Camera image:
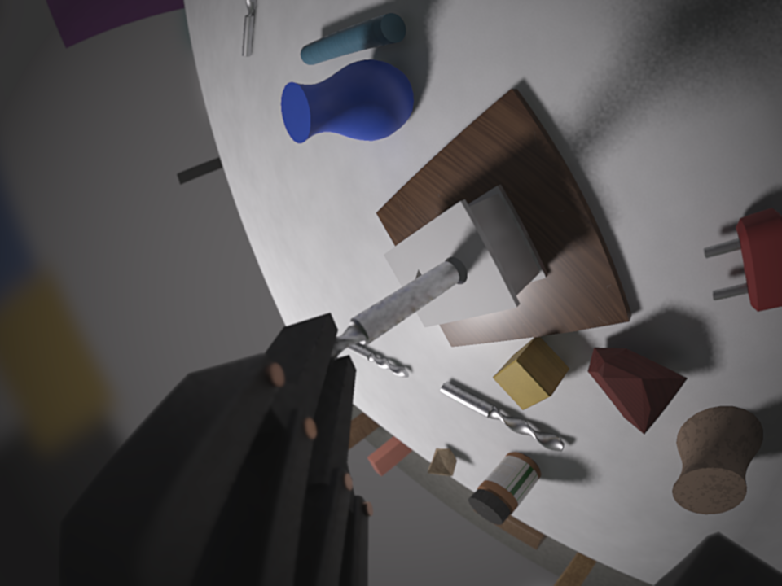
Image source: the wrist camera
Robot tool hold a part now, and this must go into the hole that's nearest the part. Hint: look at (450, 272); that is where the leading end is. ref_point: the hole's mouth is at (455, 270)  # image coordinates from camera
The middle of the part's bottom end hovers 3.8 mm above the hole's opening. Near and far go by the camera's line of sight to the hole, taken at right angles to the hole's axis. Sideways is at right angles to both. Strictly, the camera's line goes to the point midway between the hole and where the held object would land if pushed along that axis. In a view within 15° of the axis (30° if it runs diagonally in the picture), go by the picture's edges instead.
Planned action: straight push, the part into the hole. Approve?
Yes. It's lined up and straight, so push it straight in.
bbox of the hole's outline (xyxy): [443, 256, 467, 284]
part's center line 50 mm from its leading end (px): (371, 323)
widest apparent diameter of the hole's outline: 30 px
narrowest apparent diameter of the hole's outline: 20 px
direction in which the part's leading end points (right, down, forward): [0.74, -0.45, 0.50]
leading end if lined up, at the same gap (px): (450, 273)
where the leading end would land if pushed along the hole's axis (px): (455, 269)
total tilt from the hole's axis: 0 deg
